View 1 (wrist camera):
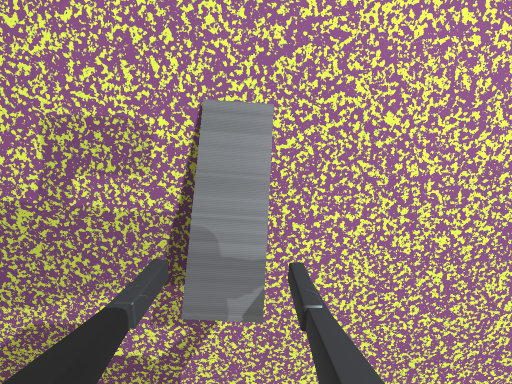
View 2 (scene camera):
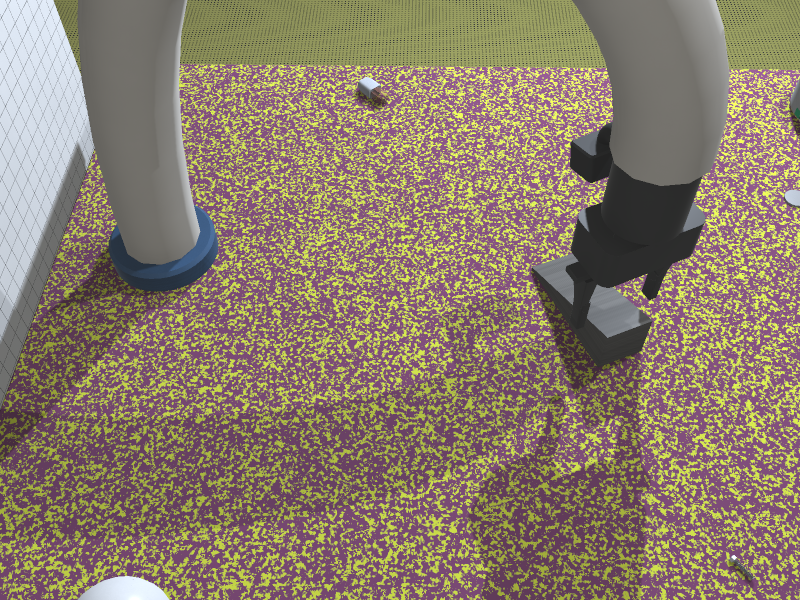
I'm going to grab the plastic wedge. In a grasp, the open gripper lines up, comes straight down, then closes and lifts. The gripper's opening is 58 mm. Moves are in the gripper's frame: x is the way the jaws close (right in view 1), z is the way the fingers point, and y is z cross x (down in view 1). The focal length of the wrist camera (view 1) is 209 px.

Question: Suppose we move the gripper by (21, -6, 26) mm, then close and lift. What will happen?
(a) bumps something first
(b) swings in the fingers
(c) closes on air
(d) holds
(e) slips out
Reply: a

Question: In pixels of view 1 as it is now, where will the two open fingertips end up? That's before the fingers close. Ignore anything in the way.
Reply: (220, 237) and (316, 239)

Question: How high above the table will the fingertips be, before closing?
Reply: 10 mm

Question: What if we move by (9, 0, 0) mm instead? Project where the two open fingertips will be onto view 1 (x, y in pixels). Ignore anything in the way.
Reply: (187, 270) and (306, 272)

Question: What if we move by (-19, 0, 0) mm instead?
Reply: (128, 268) and (249, 271)

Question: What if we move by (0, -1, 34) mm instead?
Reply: (189, 237) and (279, 240)
